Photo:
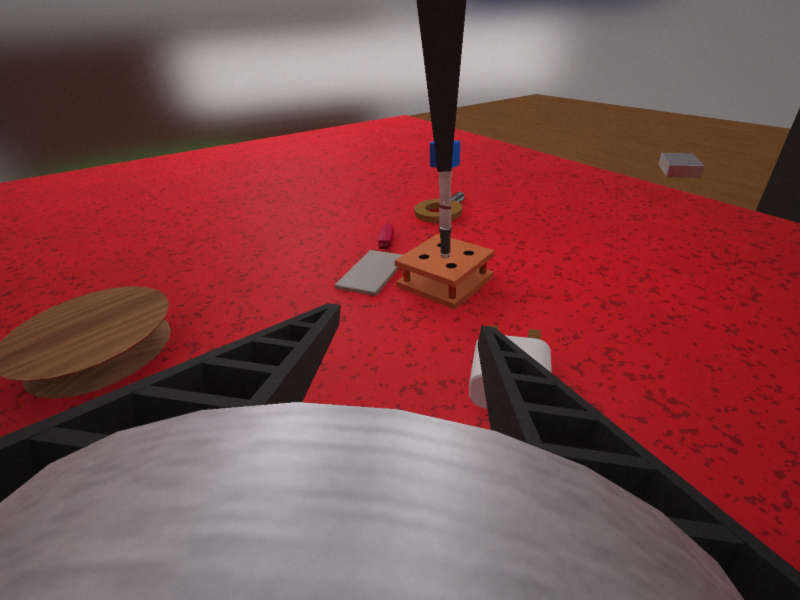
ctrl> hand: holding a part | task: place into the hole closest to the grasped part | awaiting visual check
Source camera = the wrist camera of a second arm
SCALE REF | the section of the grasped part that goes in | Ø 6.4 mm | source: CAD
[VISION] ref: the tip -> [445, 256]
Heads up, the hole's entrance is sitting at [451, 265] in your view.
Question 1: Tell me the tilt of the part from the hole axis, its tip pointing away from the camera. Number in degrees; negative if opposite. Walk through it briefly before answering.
If it were straight, the part would be seen about 62° from end-on
It's seen about 64° from end-on
Its top leans 64 - 62 = 2° away from the camera, so its tip points toward the camera
So: -2
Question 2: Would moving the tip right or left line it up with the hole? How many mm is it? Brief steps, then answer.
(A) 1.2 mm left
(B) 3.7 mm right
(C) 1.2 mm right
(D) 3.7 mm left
Tip at [445, 256], hole at [451, 265]
Gap along the axis ≈ 5.5 mm
Pushed straight in, it lands at [445, 263]
Its miss has a component of 5.7 px left
Scale that way ≈ 1.55 px/mm
Offset = 5.7 / 1.55 = 3.7 mm
So: B
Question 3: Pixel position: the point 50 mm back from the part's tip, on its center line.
[445, 178]
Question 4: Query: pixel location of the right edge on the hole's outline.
[456, 265]
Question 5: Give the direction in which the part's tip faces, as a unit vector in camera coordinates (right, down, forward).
[0.05, 0.85, 0.52]
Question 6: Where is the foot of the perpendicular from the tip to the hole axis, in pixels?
[451, 258]
